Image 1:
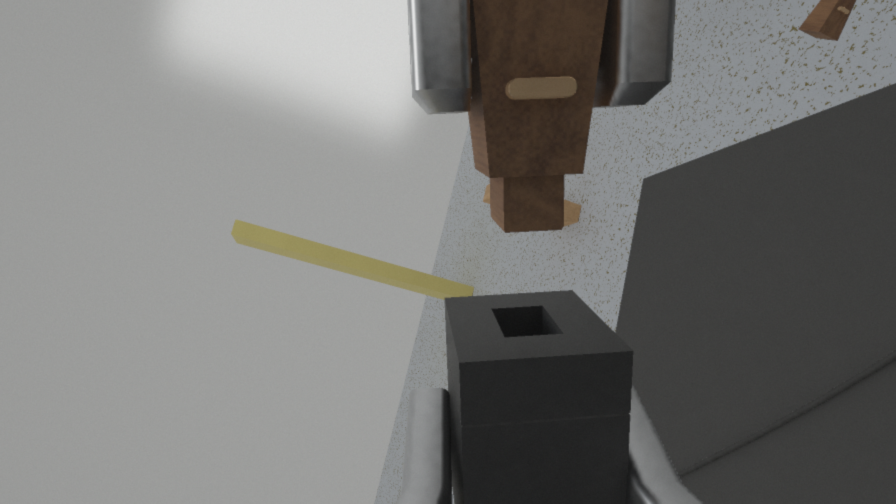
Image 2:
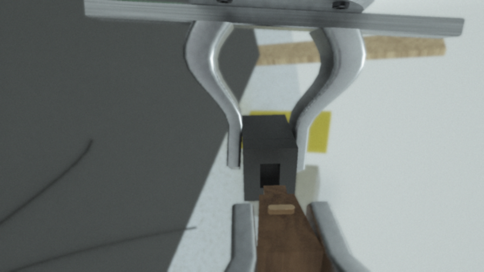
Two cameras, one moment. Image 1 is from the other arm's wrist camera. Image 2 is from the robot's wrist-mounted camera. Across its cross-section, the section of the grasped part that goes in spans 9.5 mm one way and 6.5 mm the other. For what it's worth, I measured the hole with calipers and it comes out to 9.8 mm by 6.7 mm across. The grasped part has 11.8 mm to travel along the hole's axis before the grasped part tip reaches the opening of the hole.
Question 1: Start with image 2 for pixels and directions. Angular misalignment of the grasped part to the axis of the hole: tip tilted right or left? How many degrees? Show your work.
Tip at [273, 197]
20 mm back along its center line: [282, 249]
If it were straight, that would be at [282, 249]
The difference has a component of 0.0 px right
At about 4.13 px/mm, that's 0.0 / 4.13 = 0.0 mm
Its tail end leans asin(0.0 / 20) = 0° that way
Final answer: 0°
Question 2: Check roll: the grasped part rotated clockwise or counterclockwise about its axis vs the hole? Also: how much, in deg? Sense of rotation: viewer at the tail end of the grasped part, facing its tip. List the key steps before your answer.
Across its tip, its midline runs from [263, 198] to [283, 197]
Matched to the hole, that would run from [263, 198] to [283, 197]
So it's rolled about 0°
Final answer: 0°
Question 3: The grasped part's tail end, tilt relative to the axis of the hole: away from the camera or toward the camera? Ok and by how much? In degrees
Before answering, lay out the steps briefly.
Tip at [273, 197]
20 mm back along its center line: [282, 249]
If it were straight, that would be at [282, 249]
The difference has a component of 0.0 px away from the camera
At about 2.99 px/mm, that's 0.0 / 2.99 = 0.0 mm
Its tail end leans asin(0.0 / 20) = 0° that way
Final answer: 0°
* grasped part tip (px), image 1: [524, 223]
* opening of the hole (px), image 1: [525, 320]
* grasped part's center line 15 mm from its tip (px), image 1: [523, 88]
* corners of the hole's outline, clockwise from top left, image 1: [491, 308], [542, 305], [563, 333], [504, 337]
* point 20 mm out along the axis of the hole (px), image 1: [524, 151]
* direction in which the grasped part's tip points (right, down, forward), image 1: [0.04, 0.97, 0.23]
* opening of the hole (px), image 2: [269, 176]
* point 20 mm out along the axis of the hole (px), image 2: [277, 216]
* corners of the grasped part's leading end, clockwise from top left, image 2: [263, 185], [284, 185], [283, 209], [263, 209]
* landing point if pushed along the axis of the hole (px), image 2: [269, 176]
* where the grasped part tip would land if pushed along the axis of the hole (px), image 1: [525, 320]
